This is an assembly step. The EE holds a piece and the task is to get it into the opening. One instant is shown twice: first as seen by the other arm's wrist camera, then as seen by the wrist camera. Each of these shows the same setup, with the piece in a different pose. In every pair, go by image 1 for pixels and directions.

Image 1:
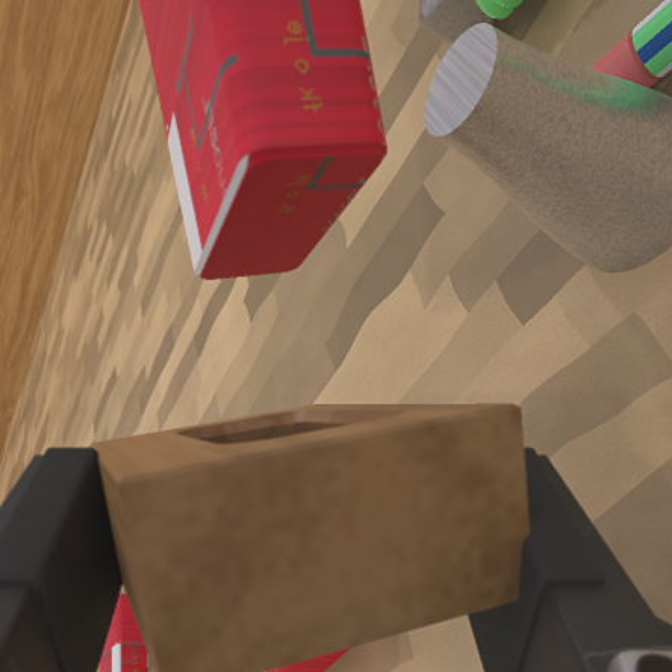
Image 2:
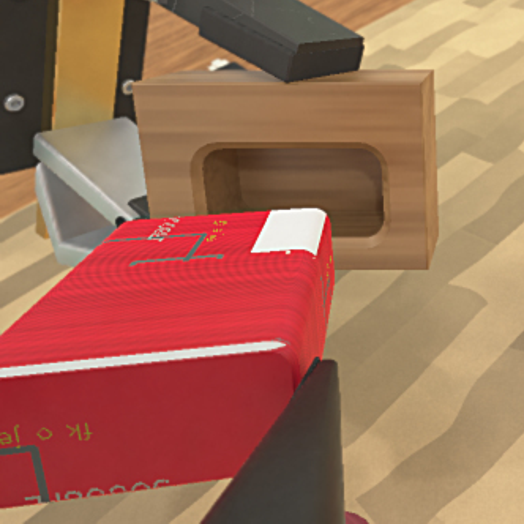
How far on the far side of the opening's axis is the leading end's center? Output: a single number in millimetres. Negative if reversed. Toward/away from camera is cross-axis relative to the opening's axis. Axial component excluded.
-2
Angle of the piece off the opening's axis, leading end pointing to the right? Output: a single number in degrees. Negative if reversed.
3
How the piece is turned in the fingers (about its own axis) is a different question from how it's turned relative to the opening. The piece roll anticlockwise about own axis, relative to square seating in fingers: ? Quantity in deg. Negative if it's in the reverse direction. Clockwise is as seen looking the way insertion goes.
0
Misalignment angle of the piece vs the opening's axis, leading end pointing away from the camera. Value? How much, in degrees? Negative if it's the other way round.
-10
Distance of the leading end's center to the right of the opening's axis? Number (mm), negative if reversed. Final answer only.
5

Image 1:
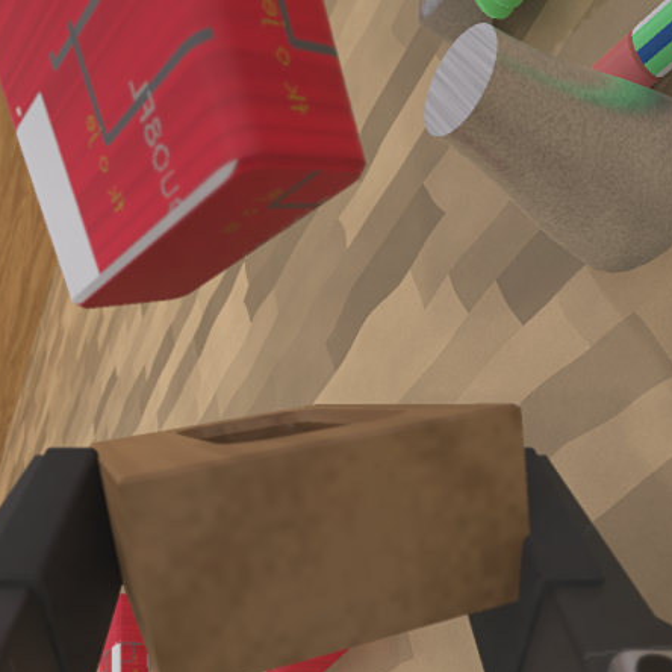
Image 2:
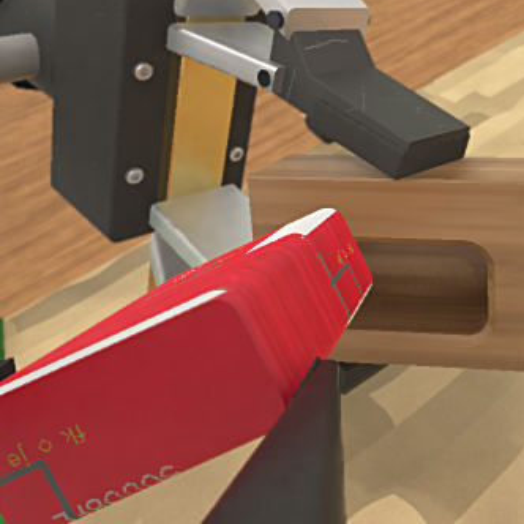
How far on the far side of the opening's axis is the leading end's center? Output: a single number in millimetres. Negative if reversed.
-21
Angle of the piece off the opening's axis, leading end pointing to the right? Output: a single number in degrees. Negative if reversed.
8
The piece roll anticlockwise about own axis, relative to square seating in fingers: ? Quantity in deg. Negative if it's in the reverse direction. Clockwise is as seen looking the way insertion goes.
24
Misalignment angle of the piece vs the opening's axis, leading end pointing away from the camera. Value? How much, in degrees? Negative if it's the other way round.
-6
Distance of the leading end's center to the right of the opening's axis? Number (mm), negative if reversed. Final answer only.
-5

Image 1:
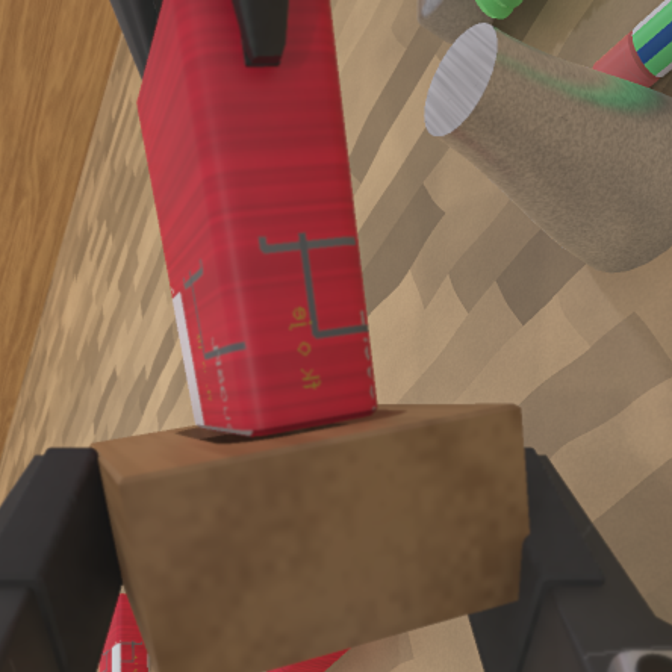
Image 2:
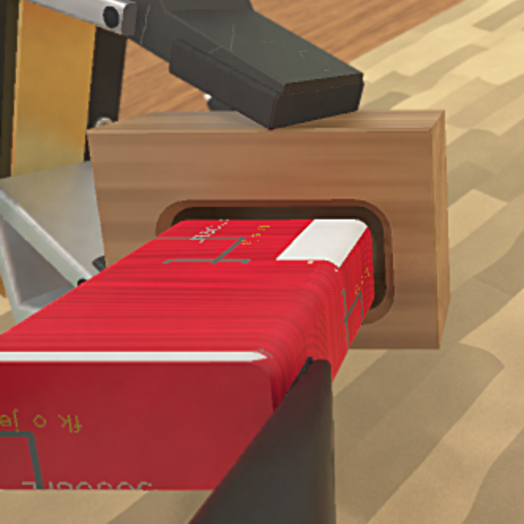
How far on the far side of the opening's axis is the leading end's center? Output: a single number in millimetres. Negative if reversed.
0
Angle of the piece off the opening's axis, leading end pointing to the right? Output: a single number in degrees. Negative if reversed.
0
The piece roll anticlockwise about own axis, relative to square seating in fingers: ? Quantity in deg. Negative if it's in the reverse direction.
0
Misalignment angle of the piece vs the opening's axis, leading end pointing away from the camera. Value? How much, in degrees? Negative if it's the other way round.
0
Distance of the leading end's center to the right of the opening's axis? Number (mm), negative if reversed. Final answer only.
0

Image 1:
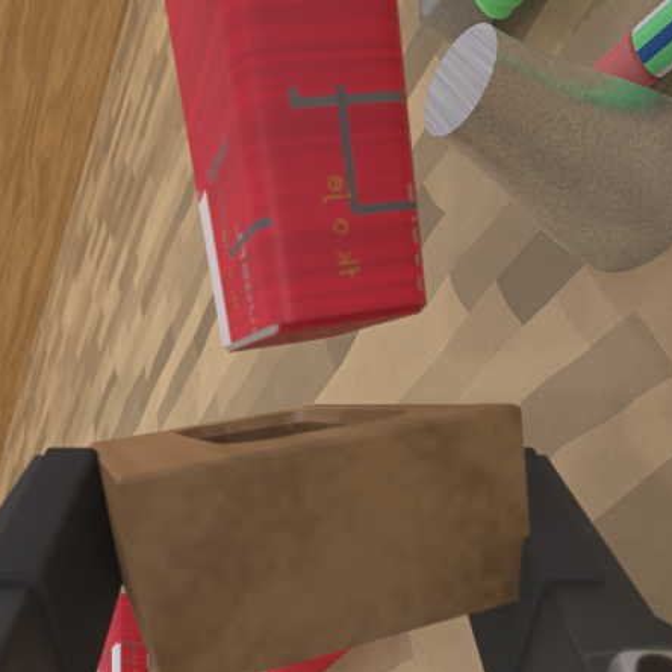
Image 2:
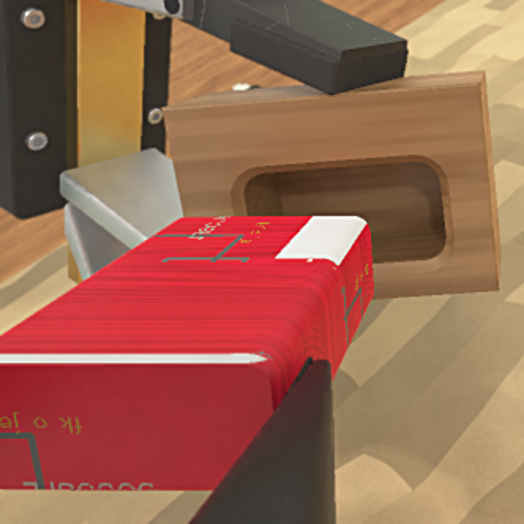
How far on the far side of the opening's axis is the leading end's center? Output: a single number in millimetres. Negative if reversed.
-9
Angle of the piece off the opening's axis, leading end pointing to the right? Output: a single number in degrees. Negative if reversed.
0
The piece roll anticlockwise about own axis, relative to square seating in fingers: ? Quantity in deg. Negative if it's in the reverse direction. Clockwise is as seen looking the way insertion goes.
0
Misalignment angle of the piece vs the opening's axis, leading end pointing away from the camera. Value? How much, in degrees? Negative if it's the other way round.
0
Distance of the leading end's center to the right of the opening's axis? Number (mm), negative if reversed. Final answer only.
7

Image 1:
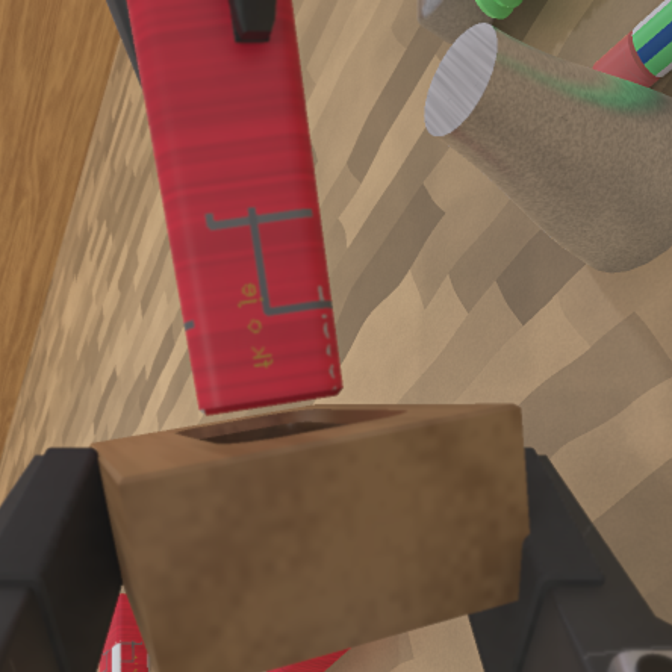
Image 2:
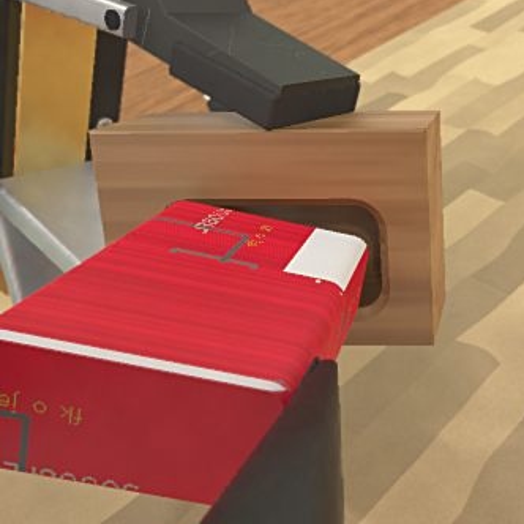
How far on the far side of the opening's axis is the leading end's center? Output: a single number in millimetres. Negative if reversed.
-1
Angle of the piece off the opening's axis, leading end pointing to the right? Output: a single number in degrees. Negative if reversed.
0
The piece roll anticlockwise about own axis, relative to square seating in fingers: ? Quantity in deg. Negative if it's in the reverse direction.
-14
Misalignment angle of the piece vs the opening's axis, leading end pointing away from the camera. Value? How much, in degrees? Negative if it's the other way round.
-2
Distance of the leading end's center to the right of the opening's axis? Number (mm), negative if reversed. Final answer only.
-1

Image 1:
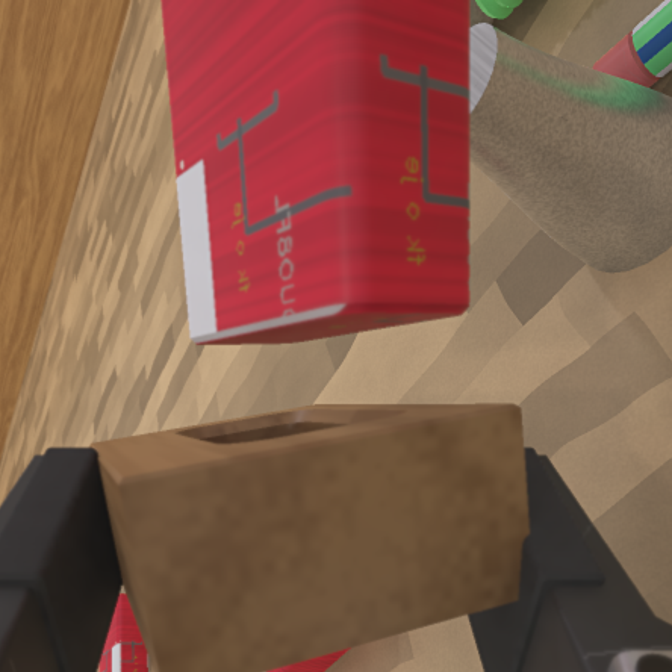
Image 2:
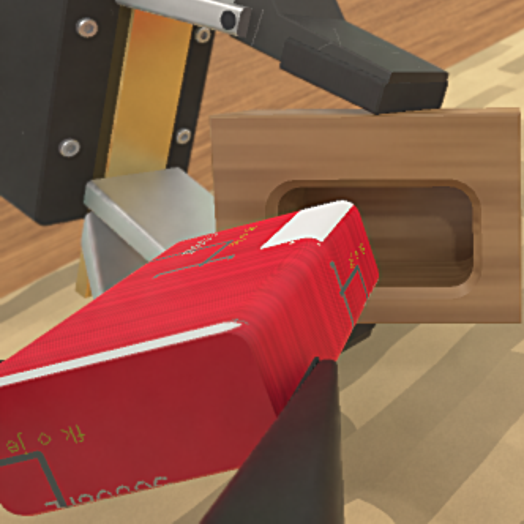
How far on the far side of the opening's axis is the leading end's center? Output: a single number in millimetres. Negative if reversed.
-15
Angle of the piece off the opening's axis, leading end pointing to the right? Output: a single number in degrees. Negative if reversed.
-5
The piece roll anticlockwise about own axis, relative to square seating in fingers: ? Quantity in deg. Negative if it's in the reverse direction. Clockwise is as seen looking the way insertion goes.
14
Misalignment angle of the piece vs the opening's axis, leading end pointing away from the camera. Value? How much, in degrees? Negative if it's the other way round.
-2
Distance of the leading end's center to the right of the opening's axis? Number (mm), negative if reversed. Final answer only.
7
